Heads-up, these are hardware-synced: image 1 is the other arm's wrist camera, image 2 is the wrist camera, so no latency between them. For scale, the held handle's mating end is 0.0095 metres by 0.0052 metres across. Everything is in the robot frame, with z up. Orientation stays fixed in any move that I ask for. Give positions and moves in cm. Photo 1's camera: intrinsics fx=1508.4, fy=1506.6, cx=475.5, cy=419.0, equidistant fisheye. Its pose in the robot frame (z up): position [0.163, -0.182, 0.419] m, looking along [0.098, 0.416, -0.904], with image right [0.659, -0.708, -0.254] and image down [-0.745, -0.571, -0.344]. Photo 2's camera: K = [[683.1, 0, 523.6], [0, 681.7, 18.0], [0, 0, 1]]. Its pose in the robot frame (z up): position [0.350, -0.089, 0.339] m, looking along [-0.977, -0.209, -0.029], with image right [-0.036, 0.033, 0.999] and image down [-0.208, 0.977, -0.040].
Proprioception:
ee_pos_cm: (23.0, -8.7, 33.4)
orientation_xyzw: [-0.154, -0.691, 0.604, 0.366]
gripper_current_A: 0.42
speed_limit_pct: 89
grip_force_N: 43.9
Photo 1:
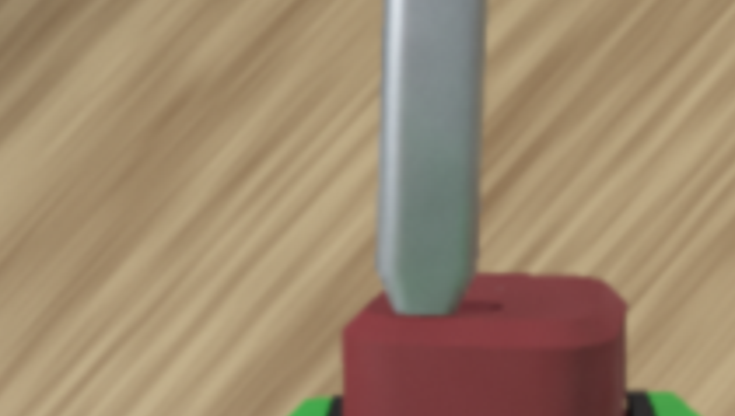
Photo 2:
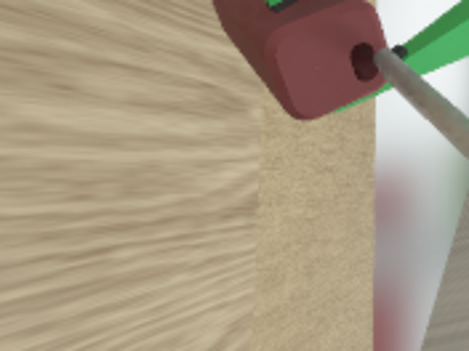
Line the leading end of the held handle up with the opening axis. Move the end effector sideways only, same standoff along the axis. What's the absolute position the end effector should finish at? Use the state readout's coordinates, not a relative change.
(23.3, -8.6, 33.0)
